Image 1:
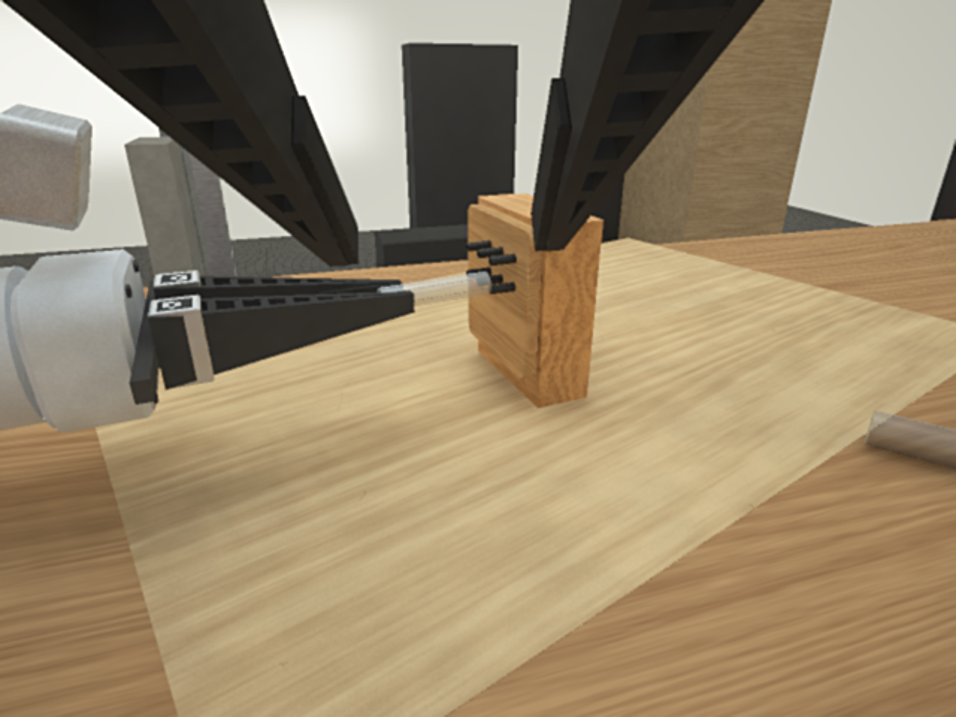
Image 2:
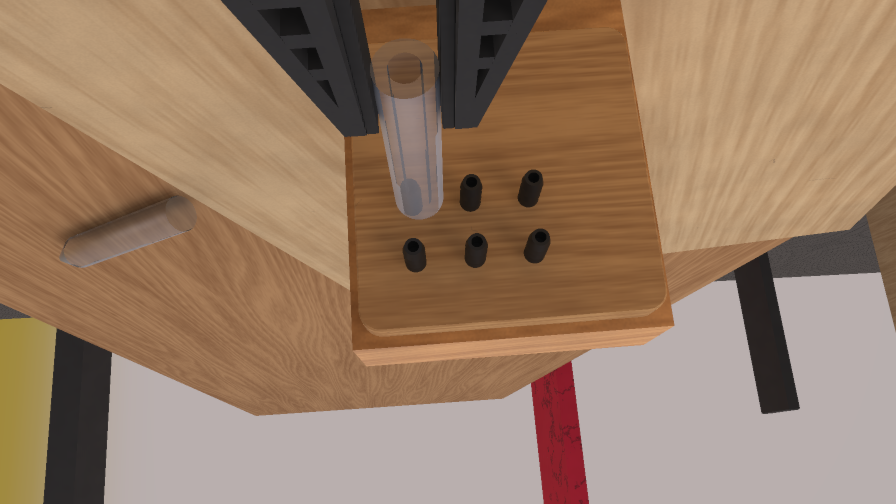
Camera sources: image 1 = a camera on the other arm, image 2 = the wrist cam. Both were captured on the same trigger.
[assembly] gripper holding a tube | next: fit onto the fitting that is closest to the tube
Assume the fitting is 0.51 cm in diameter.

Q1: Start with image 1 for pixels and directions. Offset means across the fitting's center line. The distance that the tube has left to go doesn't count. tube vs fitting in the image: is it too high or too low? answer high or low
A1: high
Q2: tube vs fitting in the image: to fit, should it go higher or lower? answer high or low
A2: low
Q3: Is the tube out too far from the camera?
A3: Yes
